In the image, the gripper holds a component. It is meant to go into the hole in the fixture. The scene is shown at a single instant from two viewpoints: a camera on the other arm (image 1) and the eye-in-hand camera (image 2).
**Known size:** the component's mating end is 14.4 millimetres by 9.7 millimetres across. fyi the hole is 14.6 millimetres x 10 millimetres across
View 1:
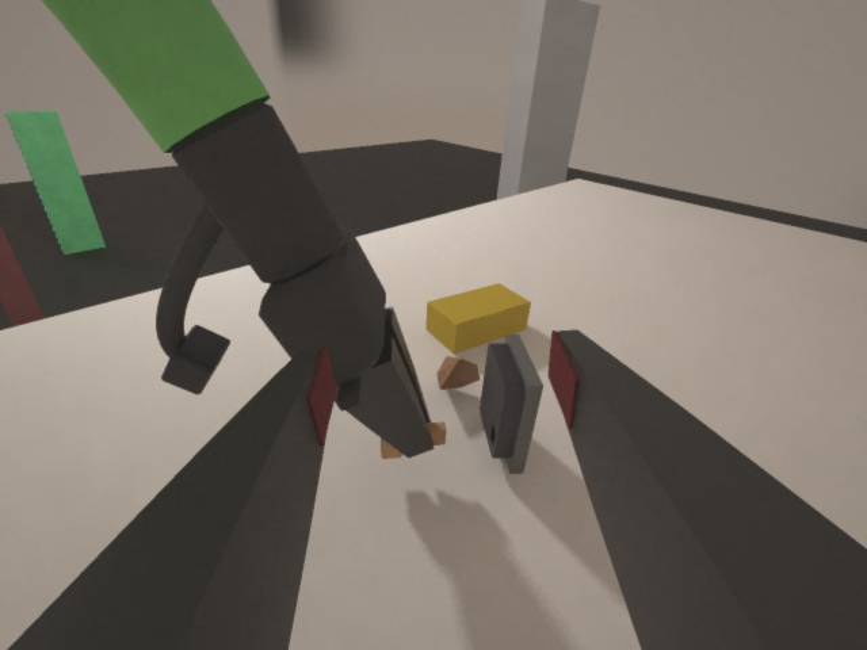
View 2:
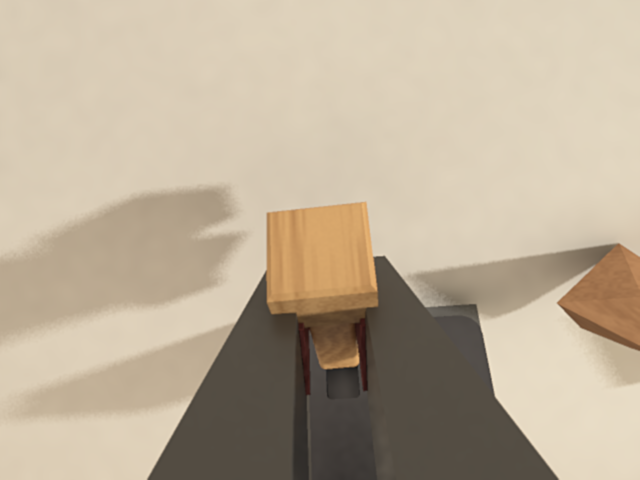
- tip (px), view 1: (444, 433)

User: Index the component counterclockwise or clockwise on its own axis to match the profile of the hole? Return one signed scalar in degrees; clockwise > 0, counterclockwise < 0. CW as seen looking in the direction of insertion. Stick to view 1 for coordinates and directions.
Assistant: 1
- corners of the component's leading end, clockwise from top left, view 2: (320, 319), (352, 316), (356, 364), (323, 367)
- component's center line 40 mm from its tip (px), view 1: (388, 437)
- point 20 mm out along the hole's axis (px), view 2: (339, 351)
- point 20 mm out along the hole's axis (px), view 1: (465, 435)
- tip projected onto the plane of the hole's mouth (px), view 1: (493, 431)
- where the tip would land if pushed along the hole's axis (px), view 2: (342, 385)
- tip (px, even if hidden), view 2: (338, 341)
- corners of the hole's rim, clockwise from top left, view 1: (492, 422), (495, 432), (493, 447), (490, 437)

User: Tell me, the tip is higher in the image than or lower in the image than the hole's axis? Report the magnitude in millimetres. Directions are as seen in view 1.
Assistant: higher, 2.3 mm

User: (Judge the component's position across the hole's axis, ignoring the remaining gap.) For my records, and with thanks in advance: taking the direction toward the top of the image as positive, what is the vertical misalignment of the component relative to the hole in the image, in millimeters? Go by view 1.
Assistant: +2.3 mm

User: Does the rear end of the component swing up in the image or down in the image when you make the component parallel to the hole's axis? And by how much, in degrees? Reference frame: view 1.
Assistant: up, 2 deg

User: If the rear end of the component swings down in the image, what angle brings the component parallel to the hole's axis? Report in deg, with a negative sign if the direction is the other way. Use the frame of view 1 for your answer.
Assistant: -2
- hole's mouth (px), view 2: (342, 375)

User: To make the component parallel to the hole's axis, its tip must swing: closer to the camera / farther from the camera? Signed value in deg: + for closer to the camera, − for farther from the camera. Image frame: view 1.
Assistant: 1

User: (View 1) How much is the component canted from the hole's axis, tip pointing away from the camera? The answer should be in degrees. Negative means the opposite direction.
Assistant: 1

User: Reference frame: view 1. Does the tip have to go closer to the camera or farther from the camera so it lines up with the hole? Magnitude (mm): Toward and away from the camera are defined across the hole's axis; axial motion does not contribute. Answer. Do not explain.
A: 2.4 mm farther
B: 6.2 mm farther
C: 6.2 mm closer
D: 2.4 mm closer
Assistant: A
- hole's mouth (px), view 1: (492, 434)
